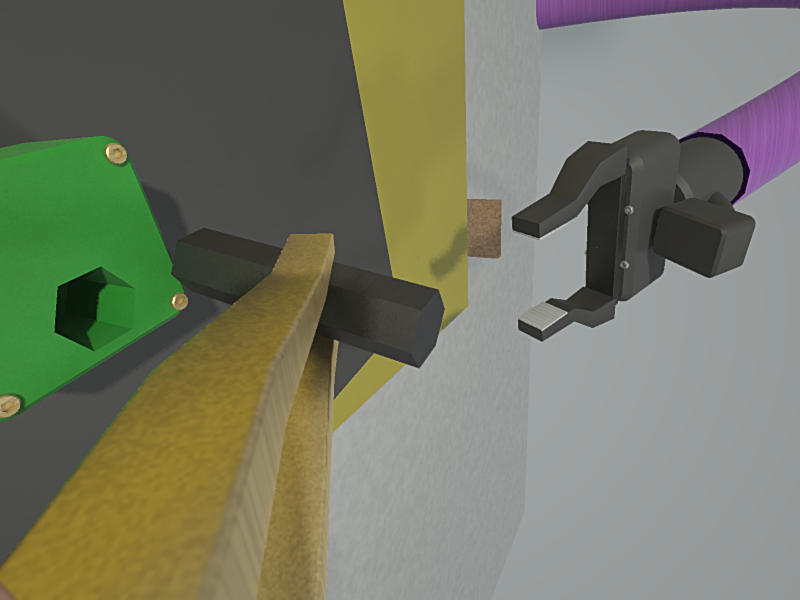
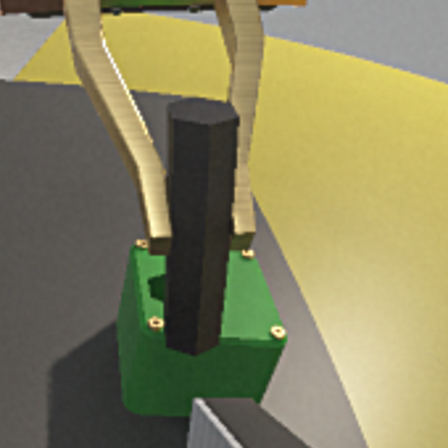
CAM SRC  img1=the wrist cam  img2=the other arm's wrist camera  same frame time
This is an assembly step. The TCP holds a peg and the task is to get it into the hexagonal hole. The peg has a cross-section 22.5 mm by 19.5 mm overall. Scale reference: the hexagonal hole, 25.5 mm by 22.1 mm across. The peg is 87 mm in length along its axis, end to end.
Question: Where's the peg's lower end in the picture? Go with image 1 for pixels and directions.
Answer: (197, 259)
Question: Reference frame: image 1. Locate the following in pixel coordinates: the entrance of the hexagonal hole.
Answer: (97, 309)
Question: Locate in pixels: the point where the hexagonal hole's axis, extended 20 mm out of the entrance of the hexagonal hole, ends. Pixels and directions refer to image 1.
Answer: (138, 318)
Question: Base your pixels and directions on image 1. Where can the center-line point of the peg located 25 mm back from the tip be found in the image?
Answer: (253, 276)
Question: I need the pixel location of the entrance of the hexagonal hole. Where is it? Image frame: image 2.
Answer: (174, 289)
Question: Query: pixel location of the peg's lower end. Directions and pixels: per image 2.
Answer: (191, 335)
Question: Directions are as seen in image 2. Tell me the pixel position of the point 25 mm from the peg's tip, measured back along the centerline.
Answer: (194, 281)
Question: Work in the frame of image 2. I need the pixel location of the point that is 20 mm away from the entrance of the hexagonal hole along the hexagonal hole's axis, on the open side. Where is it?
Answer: (184, 249)
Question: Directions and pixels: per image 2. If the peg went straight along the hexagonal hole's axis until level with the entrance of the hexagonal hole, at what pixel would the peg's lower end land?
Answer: (188, 345)
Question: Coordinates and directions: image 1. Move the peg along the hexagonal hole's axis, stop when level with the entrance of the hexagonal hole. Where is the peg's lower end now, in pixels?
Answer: (188, 258)
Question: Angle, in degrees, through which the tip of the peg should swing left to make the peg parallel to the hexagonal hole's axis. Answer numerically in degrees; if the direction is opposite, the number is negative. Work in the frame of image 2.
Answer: 9
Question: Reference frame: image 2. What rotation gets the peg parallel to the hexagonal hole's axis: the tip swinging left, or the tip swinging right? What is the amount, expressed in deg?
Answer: 9 deg left
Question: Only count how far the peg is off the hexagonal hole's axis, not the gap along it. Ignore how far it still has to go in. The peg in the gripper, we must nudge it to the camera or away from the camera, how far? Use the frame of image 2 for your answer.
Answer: Away from the camera, 32 mm.
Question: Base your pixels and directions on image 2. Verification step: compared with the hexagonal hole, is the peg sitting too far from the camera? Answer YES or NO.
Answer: NO
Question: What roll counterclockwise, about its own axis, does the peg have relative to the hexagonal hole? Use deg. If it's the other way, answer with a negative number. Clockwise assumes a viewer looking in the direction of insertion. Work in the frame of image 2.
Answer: 0
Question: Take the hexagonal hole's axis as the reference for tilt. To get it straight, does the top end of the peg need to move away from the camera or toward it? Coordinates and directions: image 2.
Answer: Away
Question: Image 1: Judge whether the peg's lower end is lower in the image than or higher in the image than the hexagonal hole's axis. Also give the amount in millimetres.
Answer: 20 mm higher
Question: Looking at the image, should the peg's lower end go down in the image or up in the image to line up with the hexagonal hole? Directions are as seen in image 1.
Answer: down
